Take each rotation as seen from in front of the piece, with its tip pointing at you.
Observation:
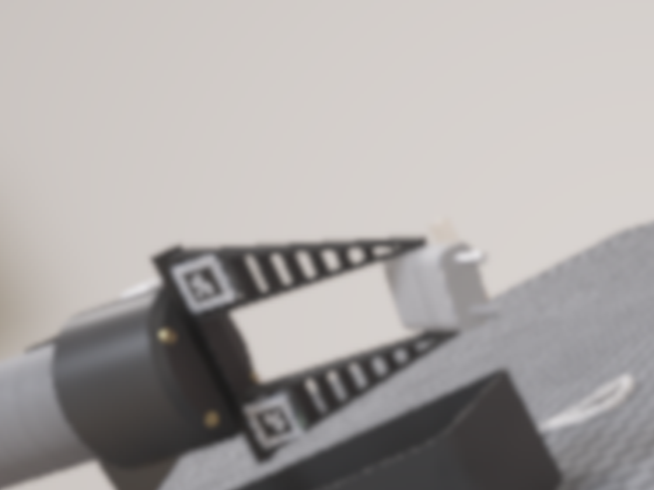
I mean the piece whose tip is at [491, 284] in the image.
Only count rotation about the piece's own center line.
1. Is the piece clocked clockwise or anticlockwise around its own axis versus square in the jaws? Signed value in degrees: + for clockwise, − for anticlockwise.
6
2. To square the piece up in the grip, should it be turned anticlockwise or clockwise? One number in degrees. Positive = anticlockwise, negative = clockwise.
6
